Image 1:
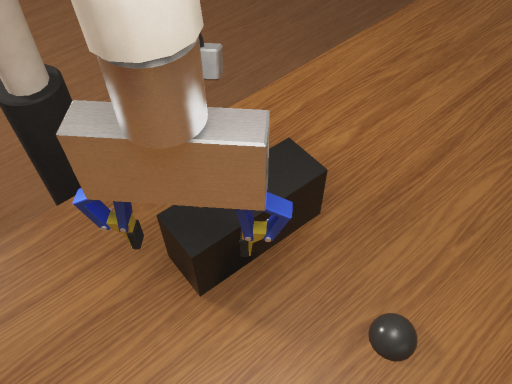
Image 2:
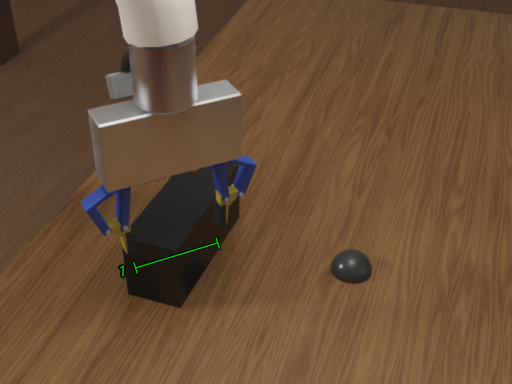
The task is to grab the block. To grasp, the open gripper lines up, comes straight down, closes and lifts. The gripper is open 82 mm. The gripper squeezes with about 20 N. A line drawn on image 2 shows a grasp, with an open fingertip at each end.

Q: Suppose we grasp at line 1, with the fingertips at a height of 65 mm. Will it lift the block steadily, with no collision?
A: No.
